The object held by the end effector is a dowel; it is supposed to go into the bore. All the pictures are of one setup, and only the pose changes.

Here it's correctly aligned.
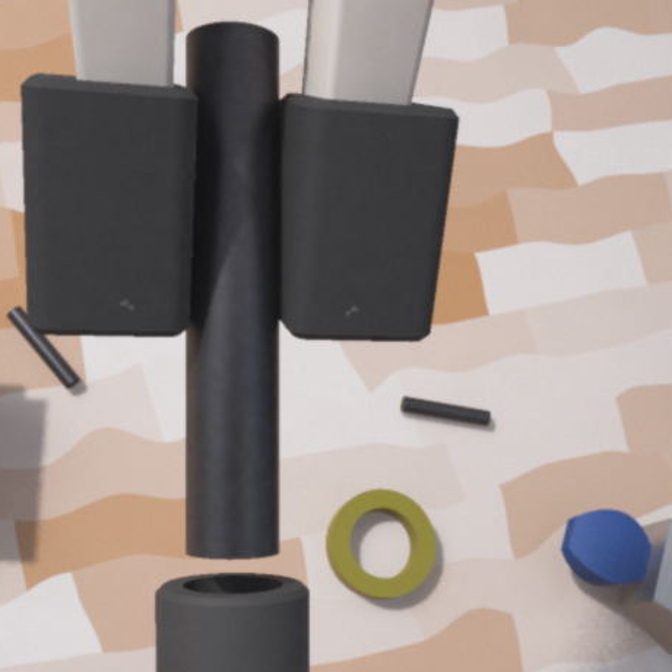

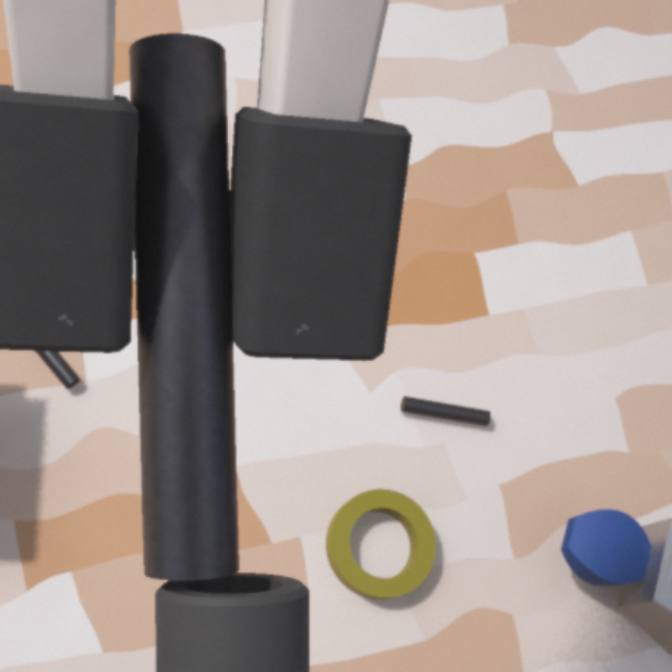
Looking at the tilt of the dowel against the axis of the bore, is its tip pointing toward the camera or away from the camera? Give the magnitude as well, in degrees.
away, 1 degree

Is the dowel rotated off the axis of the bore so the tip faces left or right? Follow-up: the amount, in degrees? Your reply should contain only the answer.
right, 2 degrees

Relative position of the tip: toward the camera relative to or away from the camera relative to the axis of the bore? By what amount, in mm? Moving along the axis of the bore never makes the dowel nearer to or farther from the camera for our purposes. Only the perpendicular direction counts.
0 mm

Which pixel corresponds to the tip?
(192, 571)

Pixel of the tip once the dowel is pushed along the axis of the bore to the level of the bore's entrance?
(192, 586)

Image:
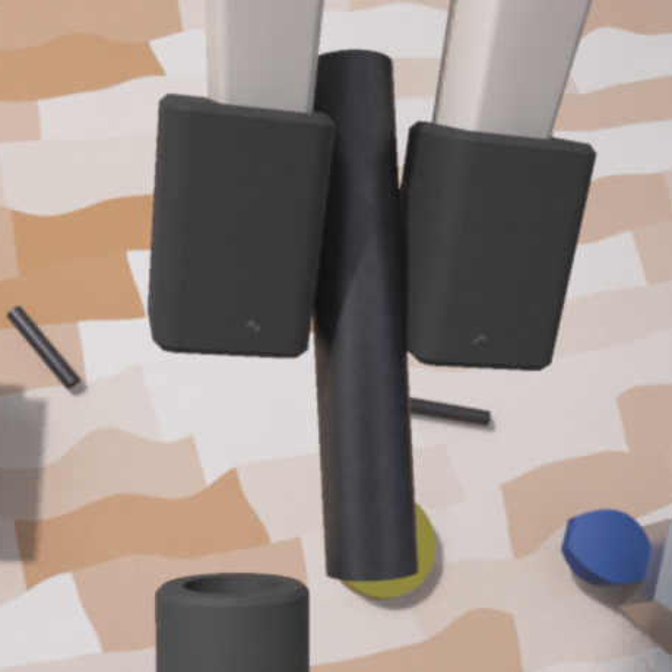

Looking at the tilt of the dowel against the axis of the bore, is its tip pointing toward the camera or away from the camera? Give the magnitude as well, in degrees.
away, 1 degree

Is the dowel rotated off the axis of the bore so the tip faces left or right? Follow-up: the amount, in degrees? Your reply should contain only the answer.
right, 3 degrees

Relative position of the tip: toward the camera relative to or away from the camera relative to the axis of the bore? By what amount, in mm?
away, 1 mm

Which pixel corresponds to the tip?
(372, 572)

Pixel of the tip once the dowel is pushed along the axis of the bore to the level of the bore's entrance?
(372, 581)

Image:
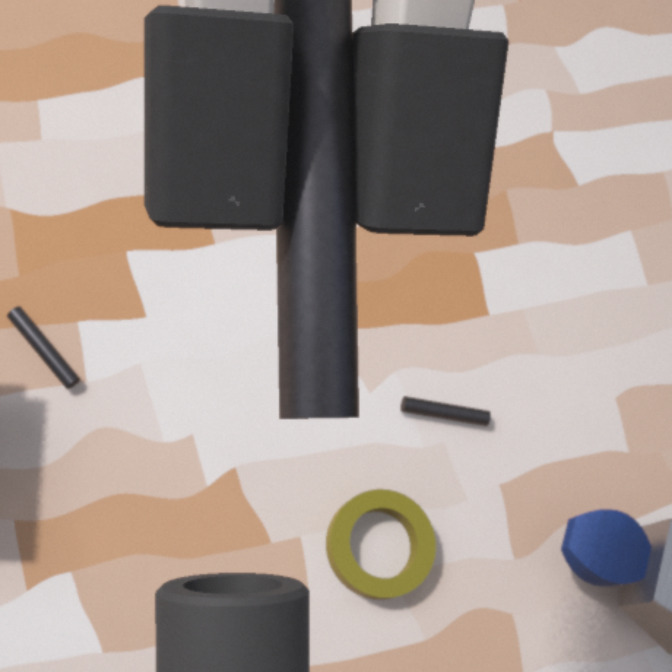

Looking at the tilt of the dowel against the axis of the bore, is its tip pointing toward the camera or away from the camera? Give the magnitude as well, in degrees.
0 degrees

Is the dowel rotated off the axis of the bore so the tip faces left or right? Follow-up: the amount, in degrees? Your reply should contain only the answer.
right, 1 degree

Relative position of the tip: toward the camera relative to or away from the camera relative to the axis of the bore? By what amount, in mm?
away, 10 mm

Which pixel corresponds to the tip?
(319, 418)

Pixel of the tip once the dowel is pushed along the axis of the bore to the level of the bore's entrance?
(319, 559)

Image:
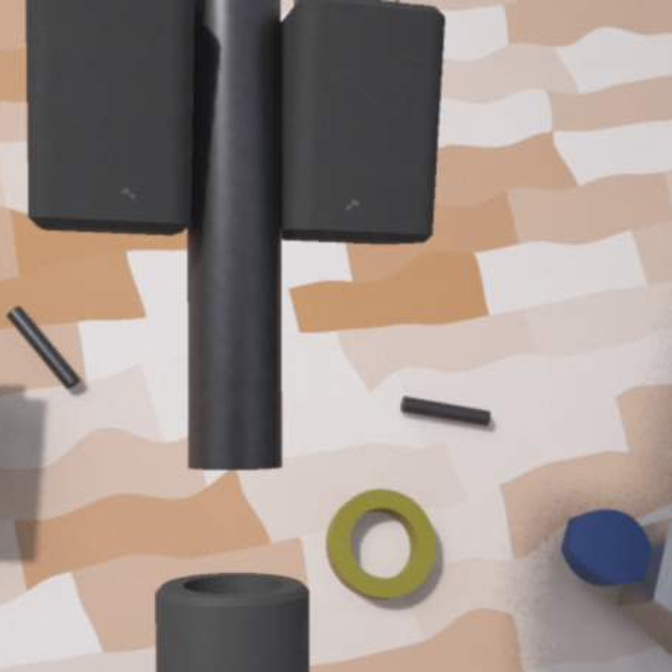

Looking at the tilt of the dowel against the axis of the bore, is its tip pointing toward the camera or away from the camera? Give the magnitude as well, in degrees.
0 degrees

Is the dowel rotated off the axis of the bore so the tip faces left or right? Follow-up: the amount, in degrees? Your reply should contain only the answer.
0 degrees

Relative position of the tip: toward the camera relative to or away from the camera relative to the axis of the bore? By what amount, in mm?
0 mm

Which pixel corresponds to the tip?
(235, 467)

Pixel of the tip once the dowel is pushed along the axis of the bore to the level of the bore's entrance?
(235, 584)

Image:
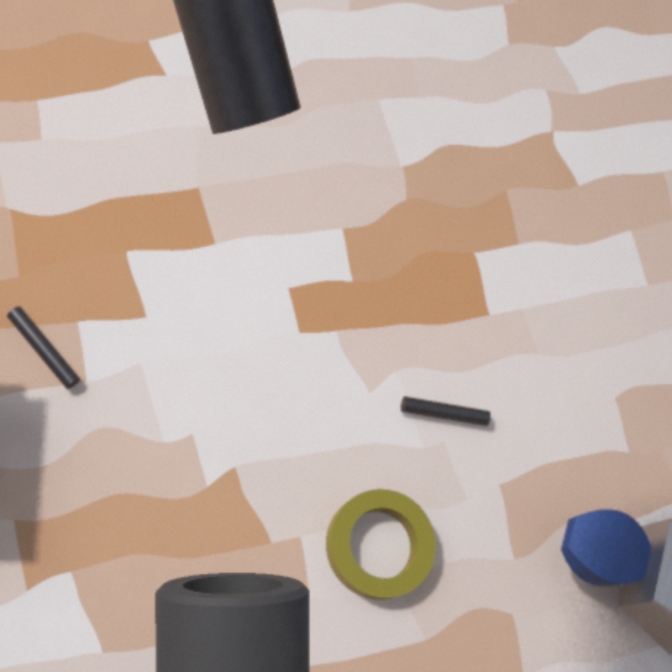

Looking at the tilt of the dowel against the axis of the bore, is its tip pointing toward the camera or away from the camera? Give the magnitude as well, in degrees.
away, 23 degrees

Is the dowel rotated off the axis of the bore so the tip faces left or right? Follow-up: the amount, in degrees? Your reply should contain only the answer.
right, 16 degrees

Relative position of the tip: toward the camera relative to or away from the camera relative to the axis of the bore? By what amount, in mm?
away, 1 mm

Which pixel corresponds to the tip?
(256, 120)

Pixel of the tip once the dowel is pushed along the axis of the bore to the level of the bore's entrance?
(256, 581)

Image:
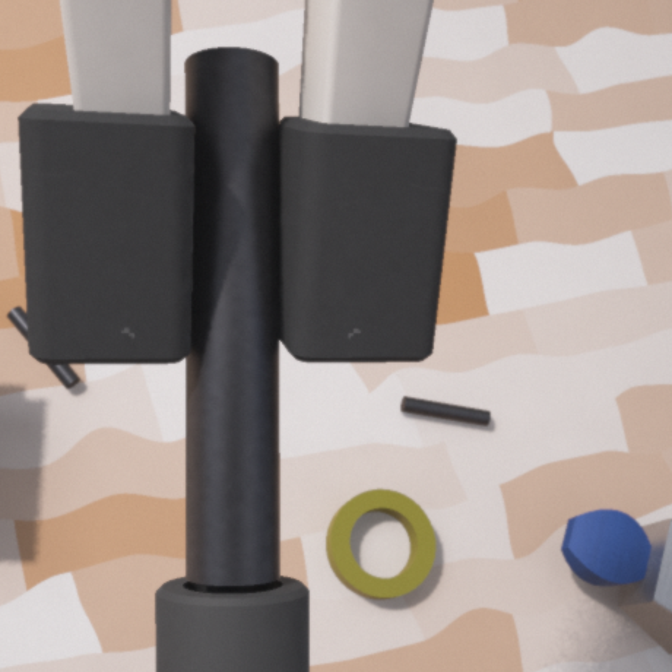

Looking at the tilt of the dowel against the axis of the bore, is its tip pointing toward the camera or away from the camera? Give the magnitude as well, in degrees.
0 degrees

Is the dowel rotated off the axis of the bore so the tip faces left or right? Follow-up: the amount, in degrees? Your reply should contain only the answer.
0 degrees

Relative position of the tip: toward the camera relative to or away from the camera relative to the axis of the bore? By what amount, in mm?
0 mm

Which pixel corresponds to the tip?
(233, 577)

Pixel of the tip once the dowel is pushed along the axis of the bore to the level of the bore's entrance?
(233, 584)
